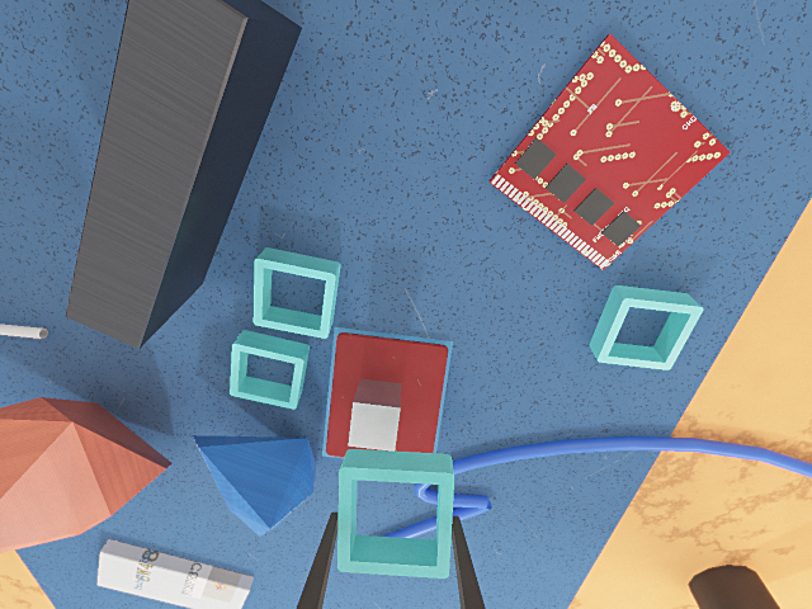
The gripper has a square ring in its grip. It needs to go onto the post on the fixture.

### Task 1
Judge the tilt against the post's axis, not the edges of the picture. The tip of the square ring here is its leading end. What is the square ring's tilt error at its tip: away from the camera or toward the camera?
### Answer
The tip is off by 3° away from the camera.
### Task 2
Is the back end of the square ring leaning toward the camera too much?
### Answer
Yes
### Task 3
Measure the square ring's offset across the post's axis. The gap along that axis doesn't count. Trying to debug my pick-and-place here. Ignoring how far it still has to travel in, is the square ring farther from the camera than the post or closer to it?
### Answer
Farther
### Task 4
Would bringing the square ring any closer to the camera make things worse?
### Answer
No
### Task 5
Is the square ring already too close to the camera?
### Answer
No
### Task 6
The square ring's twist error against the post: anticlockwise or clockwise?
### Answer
The twist error is anticlockwise.
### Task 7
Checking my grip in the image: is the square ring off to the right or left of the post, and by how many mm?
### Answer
Right, 10.2 mm
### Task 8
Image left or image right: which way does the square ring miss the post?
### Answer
Image right
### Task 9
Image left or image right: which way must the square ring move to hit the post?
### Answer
Image left
